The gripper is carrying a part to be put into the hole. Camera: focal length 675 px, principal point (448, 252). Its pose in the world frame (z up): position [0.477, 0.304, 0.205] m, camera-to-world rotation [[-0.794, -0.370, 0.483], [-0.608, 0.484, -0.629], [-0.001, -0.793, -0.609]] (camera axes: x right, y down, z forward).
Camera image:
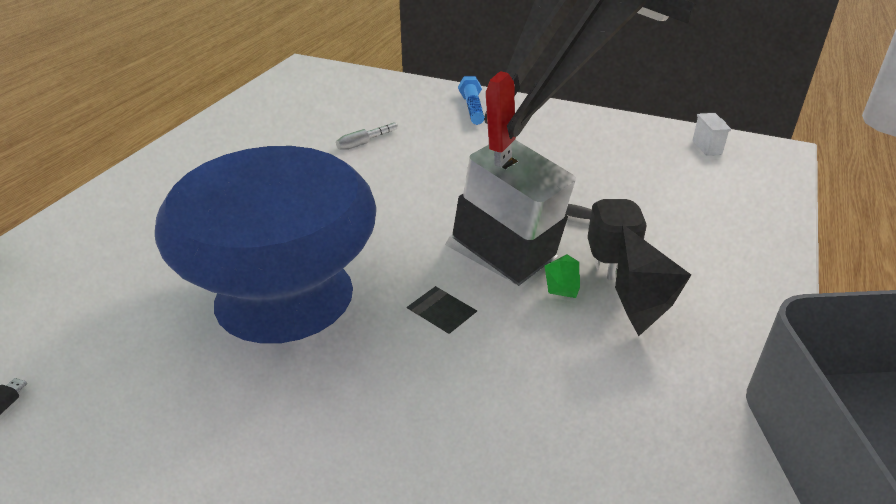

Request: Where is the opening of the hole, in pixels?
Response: (508, 163)
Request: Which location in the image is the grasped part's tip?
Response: (503, 161)
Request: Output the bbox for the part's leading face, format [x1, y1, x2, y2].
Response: [494, 154, 512, 167]
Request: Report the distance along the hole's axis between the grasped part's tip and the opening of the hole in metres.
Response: 0.0045 m
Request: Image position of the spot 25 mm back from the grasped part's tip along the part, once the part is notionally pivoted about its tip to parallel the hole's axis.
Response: (511, 124)
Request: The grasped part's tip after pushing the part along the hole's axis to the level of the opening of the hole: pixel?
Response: (502, 167)
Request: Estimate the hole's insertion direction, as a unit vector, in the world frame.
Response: [0.16, -0.02, -0.99]
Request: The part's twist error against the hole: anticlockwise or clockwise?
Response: The twist error is anticlockwise.
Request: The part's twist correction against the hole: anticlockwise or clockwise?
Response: The twist correction is clockwise.
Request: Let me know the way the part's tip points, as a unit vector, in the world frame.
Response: [-0.02, -0.13, -0.99]
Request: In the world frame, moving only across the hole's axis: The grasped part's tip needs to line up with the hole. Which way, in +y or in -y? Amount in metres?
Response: 0.0065 m -y
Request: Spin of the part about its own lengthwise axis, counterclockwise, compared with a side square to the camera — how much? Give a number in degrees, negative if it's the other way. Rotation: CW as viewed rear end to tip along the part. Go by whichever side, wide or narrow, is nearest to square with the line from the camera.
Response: -32.9
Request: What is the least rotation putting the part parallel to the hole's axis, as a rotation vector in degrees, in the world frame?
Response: [7, -10, 1]
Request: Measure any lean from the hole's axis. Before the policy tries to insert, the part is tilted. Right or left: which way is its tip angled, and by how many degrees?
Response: Right, 12.0 degrees
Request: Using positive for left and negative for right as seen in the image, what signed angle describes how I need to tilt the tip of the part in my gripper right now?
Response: 12.0°
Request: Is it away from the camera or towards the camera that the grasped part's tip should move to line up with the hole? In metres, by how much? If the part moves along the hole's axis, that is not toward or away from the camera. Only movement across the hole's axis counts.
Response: 0.0057 m away
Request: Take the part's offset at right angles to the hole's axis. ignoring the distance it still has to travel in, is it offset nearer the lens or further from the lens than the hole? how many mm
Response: nearer the lens, 5.7 mm
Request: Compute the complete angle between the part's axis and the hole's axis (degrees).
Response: 12.1
